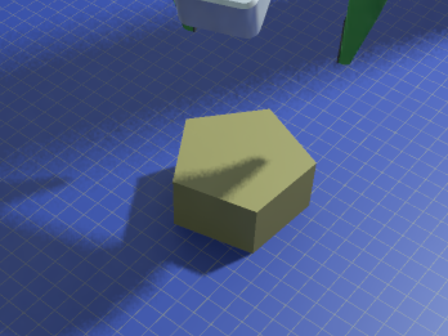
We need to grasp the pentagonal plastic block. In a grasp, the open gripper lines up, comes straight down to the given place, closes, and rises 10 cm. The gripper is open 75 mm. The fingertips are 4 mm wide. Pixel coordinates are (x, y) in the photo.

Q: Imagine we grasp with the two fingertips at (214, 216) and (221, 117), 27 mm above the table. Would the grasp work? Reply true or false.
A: true
